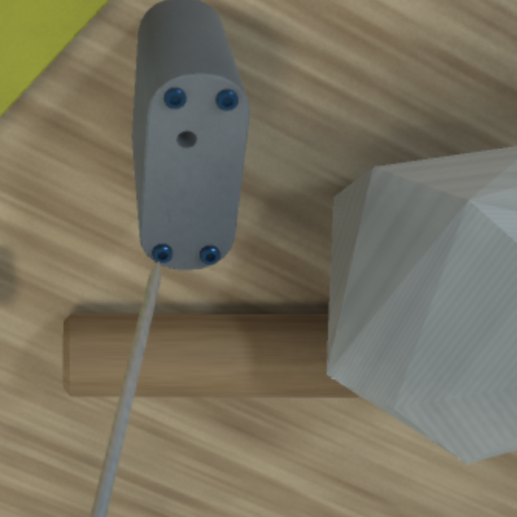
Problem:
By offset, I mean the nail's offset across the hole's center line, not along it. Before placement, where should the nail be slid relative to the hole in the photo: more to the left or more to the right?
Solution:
It should be slid more to the right.
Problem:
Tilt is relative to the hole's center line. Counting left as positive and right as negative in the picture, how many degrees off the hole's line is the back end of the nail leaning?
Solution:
16.3°
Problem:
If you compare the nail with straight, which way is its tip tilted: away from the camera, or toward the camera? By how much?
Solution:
Toward the camera, 8.8 degrees
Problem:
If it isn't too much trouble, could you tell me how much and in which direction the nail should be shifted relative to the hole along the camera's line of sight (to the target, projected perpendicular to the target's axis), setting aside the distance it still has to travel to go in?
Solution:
2.2 mm away from the camera
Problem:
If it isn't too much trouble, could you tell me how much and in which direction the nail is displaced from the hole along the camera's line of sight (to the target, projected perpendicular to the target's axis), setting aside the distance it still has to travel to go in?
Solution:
2.2 mm toward the camera
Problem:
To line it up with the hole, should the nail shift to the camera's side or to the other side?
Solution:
the other side
